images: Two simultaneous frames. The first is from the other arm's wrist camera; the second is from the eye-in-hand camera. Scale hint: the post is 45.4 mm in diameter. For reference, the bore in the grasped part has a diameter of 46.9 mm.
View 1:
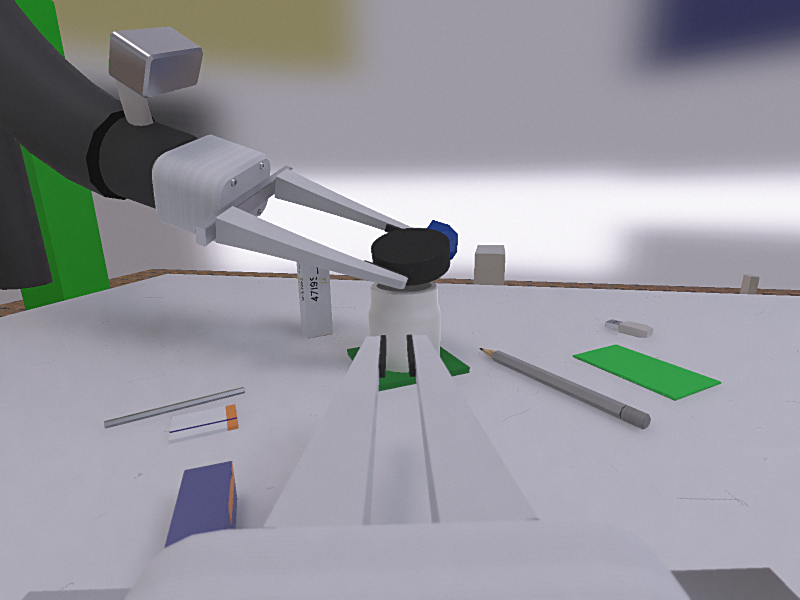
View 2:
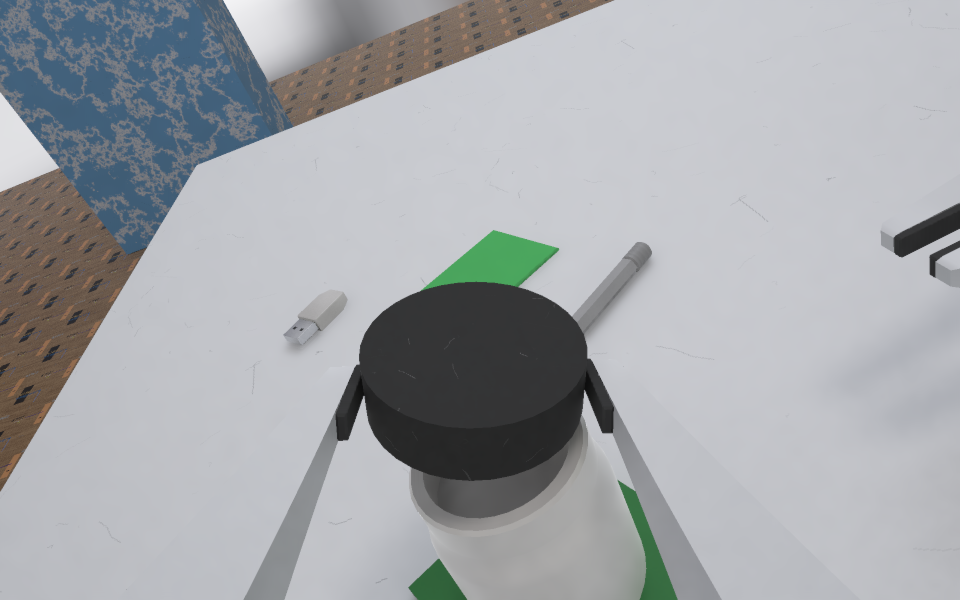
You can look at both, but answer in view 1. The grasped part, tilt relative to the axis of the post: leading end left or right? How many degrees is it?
right, 4°
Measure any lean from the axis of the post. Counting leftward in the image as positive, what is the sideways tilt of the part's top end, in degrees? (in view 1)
4°
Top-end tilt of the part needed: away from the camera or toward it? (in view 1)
The top end needs tilting 19° away from the camera.
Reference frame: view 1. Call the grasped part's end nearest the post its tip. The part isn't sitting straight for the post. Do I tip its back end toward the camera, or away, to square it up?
Away
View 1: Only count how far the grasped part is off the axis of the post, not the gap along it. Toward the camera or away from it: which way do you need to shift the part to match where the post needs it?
Away
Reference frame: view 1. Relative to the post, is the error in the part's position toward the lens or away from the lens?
Toward the lens
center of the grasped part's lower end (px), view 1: x=411, y=265
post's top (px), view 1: x=404, y=285
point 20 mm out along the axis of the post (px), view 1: x=403, y=255
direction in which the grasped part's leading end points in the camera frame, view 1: [0.09, 0.83, 0.56]
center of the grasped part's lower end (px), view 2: x=474, y=397
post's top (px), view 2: x=494, y=451
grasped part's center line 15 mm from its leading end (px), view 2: x=473, y=347
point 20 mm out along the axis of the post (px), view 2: x=464, y=394
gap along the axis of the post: 13.4 mm
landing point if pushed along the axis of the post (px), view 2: x=493, y=434
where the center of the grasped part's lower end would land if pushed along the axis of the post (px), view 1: x=411, y=285
